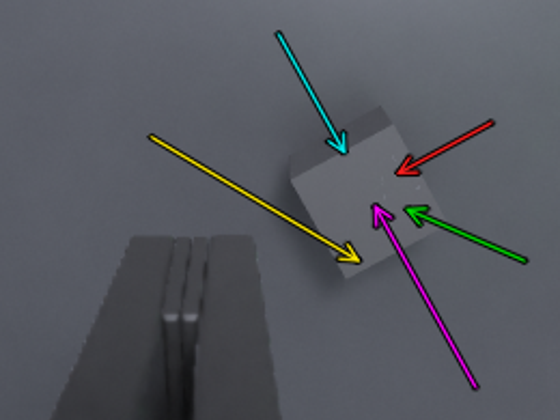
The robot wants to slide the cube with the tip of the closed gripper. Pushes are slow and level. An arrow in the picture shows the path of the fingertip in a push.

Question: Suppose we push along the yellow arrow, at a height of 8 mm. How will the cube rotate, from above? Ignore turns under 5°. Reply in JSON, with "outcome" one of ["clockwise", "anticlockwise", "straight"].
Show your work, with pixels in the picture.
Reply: The push goes from (150, 136) to (357, 260).
In the picture, it goes mostly right.
The center of mass is at (364, 188). Projected to the push's height, it's at (362, 183).
The push's line passes below the center of mass.
Pushing right, below the center of mass, turns it counterclockwise.
Answer: {"outcome": "anticlockwise"}
